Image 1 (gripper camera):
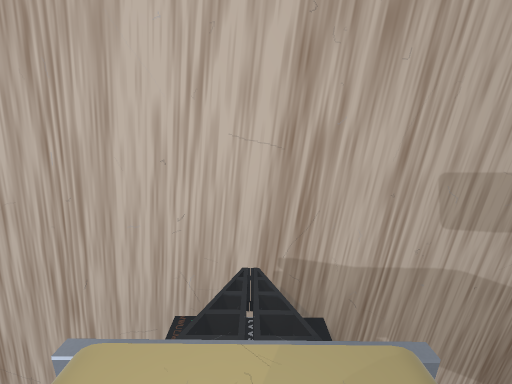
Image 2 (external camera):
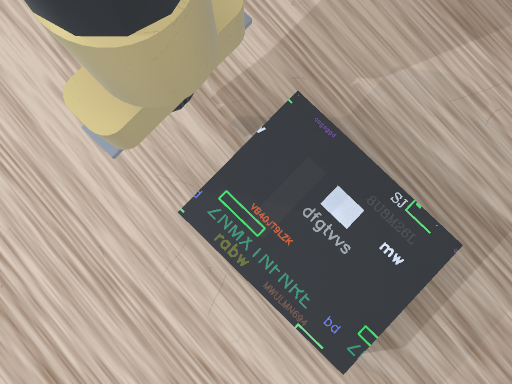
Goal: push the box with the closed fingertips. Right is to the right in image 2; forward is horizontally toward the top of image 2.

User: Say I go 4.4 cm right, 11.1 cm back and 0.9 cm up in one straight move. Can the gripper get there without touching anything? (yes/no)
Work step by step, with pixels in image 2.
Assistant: Path of the gripper's tip: [182, 101] to [253, 286]
Height above the table: 2.2 cm to 3.1 cm
After 4.8 cm, a finger hits the box at [225, 164].
Answer: no
